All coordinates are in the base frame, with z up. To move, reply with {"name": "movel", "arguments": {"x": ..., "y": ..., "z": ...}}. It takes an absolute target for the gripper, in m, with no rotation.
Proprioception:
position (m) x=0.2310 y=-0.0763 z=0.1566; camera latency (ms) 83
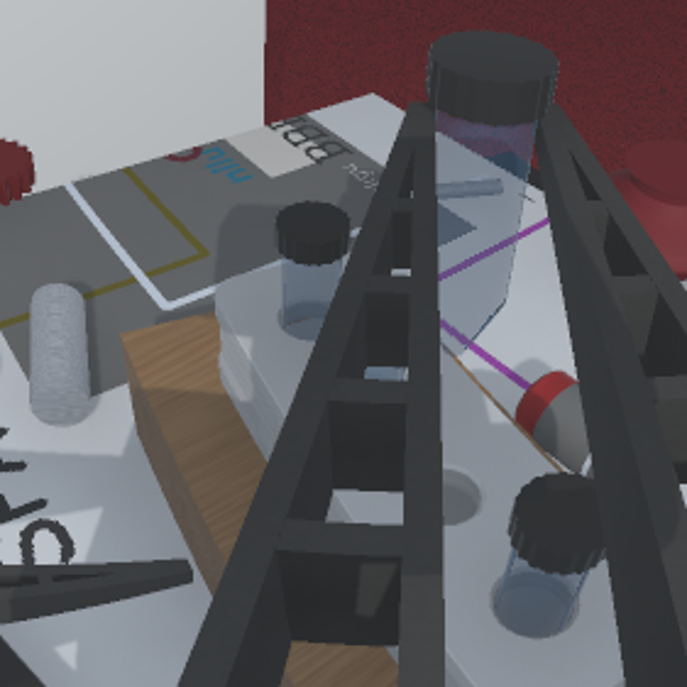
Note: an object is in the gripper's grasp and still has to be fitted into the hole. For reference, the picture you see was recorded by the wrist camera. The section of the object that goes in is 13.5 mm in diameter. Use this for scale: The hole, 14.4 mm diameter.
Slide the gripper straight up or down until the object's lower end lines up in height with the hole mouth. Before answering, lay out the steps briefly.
Now at x=0.2310 y=-0.0763 z=0.1566
Move by x=0.0000 y=0.0000 z=-0.0438
x: 0.2310 + 0.0000 = 0.2310
y: -0.0763 + 0.0000 = -0.0763
z: 0.1566 - 0.0438 = 0.1128
Answer: {"name": "movel", "arguments": {"x": 0.2310, "y": -0.0763, "z": 0.1128}}

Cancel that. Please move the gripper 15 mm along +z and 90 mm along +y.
{"name": "movel", "arguments": {"x": 0.2310, "y": 0.0137, "z": 0.1716}}
